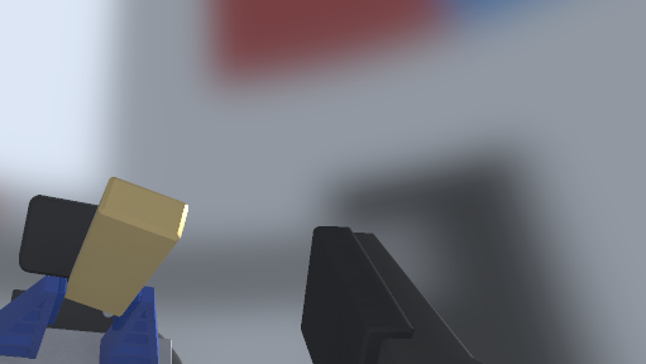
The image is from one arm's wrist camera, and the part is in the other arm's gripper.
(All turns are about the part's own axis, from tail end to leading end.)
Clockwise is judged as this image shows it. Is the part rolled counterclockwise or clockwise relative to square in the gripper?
Clockwise
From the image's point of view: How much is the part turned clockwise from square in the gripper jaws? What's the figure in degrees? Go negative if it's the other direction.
13.7
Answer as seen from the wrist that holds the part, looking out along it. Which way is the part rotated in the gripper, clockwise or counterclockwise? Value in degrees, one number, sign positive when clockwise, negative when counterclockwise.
-13.7
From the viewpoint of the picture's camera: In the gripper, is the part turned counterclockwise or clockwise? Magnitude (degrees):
Clockwise, 13.7°
